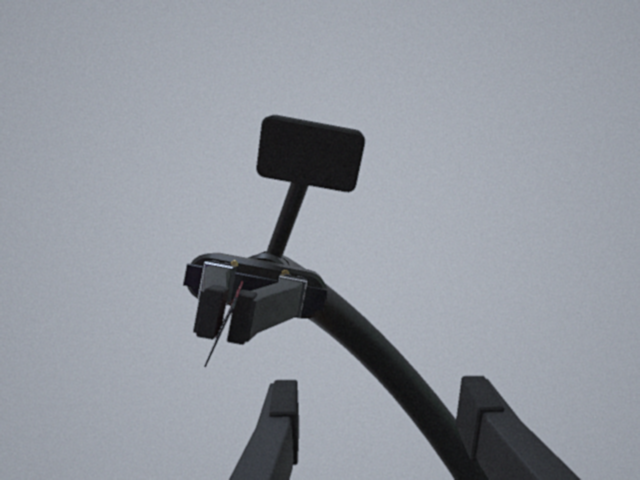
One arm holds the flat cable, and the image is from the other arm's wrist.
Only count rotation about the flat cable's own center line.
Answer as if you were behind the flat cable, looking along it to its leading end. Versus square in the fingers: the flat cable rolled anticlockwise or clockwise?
anticlockwise
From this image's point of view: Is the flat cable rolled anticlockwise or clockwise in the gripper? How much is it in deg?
15° clockwise
